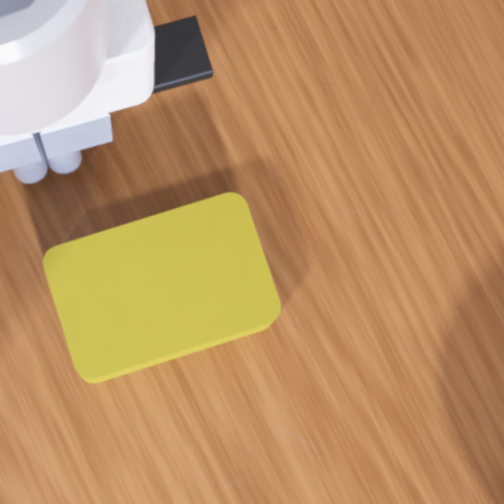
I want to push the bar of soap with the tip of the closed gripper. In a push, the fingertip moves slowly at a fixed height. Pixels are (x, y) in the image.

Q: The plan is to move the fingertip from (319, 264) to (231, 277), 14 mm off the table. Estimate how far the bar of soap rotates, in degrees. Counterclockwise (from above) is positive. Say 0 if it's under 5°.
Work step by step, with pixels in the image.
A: In the image, it goes mostly left.
The center of mass is at (161, 289).
The push's line passes through the center of mass.
Pushing left, through the center of mass, slides it with almost no turn.
Answer: 0
